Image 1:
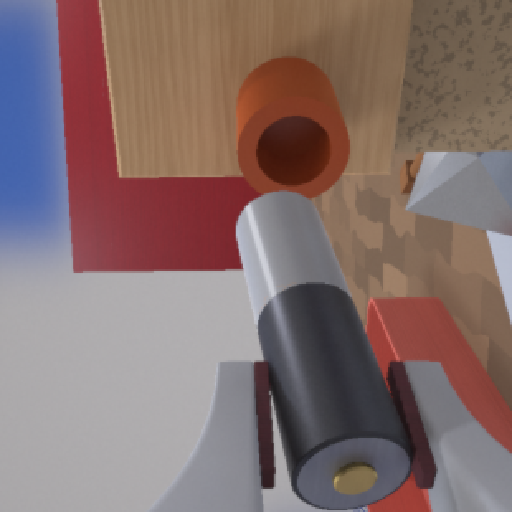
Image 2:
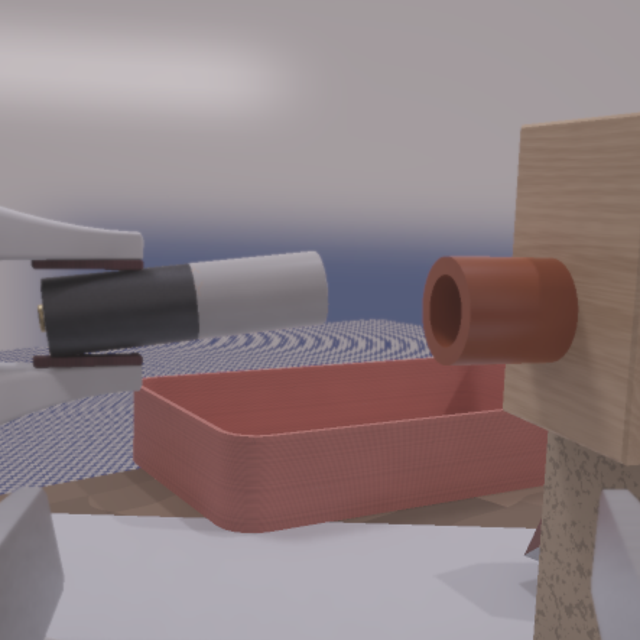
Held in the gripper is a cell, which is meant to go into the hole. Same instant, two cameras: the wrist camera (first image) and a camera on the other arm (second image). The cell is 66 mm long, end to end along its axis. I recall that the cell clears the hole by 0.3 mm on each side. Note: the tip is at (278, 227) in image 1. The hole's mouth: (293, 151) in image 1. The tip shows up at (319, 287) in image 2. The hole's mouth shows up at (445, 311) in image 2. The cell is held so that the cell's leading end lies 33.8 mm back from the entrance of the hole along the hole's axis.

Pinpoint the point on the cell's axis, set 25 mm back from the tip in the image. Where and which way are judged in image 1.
(300, 300)
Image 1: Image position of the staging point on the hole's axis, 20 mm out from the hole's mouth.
(299, 188)
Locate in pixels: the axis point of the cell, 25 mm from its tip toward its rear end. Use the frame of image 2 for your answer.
(218, 298)
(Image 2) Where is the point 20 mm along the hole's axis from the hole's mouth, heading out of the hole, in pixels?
(373, 311)
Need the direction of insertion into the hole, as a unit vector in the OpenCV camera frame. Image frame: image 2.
[0.93, -0.02, 0.36]
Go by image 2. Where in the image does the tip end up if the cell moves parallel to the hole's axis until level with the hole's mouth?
(442, 288)
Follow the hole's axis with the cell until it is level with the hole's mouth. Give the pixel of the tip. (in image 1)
(270, 159)
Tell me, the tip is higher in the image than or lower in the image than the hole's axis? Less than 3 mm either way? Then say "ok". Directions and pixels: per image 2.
Higher
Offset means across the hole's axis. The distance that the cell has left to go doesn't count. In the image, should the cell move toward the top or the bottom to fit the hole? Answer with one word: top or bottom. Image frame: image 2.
bottom
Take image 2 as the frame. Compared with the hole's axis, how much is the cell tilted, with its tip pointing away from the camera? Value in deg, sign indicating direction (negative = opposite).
-4
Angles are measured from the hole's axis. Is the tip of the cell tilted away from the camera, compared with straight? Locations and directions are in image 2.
No
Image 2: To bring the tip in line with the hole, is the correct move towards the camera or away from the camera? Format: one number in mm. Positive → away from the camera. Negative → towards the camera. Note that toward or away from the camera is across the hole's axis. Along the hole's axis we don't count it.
-1
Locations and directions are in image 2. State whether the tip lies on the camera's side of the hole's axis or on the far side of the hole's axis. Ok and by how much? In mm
1 mm to the far side
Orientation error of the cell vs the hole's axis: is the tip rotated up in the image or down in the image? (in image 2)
Up
